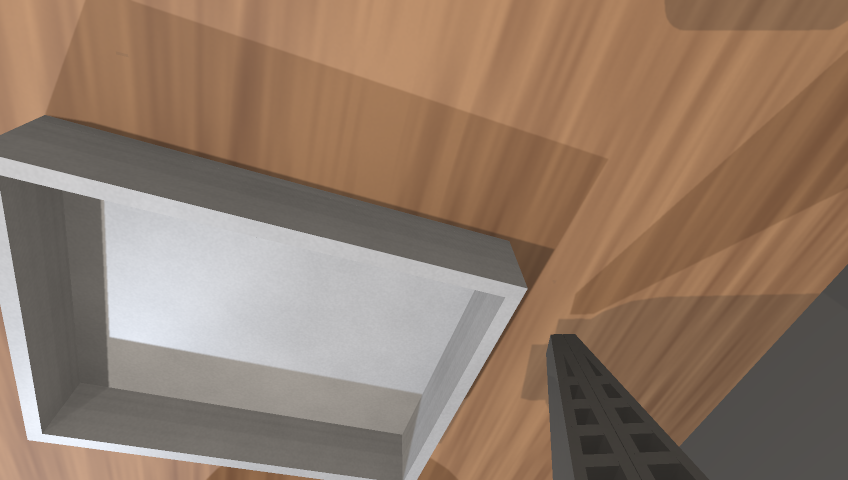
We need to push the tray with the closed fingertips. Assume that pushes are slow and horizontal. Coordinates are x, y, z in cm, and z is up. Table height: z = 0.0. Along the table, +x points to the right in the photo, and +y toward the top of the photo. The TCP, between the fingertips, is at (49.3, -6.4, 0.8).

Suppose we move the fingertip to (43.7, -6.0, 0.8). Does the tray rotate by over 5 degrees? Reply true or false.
false

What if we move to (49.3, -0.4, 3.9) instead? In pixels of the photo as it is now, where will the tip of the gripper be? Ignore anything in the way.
(673, 223)
